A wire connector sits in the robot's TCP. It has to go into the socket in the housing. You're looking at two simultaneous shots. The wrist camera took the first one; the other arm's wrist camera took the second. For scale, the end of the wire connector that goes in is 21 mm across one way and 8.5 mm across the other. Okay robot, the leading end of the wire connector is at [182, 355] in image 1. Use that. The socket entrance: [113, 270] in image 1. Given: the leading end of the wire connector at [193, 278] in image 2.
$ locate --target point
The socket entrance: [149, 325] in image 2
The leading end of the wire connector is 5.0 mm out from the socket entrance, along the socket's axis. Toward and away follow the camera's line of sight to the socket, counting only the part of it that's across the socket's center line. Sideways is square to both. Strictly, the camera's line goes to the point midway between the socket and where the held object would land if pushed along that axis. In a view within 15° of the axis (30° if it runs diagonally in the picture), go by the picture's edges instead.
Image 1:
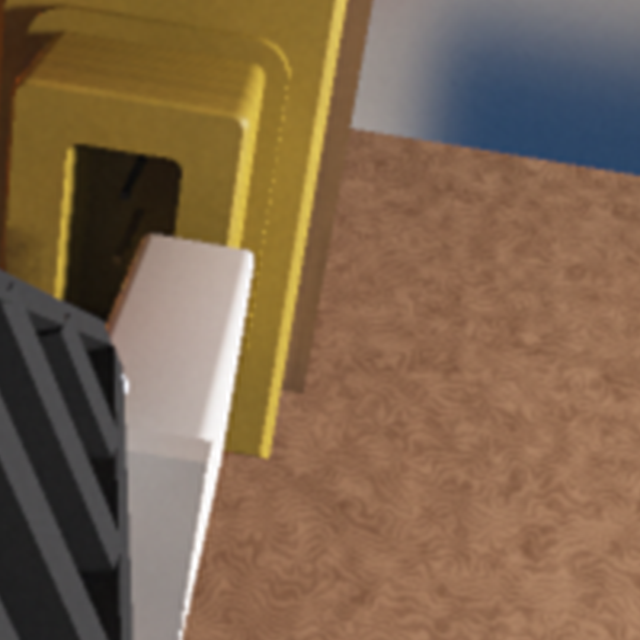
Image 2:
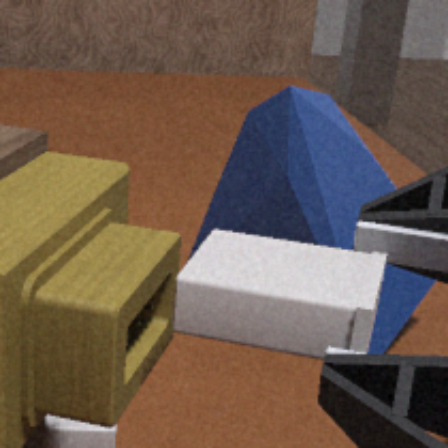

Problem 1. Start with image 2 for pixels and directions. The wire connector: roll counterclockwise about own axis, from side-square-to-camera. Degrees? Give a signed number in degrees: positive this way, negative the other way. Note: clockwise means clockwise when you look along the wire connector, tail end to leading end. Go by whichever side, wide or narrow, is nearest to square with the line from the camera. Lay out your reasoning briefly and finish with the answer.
Across its leading end, its midline runs from [191, 305] to [196, 250]
Square to the camera, that would run from [188, 307] to [198, 248]
So it's rolled about 22° counterclockwise
So: 22
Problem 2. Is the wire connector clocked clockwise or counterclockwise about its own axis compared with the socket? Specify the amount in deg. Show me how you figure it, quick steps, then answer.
Across its leading end, its midline runs from [191, 305] to [196, 250]
Matched to the socket, that would run from [191, 305] to [195, 250]
So it's rolled about 1° clockwise
So: Clockwise, 1°
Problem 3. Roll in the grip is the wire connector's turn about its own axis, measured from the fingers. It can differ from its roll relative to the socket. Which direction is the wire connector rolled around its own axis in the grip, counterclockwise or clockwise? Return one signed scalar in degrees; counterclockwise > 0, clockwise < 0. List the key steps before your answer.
Across its leading end, its midline runs from [191, 305] to [196, 250]
Square in the fingers, that would run from [194, 298] to [192, 256]
So it's rolled about 24° clockwise
So: -24
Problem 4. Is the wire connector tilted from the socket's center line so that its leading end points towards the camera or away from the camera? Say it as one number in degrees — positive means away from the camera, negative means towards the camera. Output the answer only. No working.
0
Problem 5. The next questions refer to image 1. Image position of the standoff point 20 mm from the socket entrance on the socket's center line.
[46, 424]
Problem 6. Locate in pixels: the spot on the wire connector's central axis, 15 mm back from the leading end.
[144, 483]
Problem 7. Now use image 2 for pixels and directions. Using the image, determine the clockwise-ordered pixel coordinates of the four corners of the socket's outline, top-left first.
[172, 269], [168, 323], [124, 386], [127, 327]
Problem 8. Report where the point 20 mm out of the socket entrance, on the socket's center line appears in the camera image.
[287, 350]
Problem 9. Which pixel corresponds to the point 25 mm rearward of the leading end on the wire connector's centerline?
[371, 308]
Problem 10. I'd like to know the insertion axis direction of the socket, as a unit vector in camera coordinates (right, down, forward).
[-0.95, -0.18, 0.24]
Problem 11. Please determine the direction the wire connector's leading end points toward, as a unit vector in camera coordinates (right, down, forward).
[-0.95, -0.18, 0.24]
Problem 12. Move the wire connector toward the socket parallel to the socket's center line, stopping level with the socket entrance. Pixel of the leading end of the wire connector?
[159, 272]
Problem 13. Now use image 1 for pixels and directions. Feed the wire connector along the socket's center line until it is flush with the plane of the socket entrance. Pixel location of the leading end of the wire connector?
[192, 320]
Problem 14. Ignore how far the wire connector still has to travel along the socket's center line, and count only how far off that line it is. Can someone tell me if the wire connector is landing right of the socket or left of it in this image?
It's landing right of it.
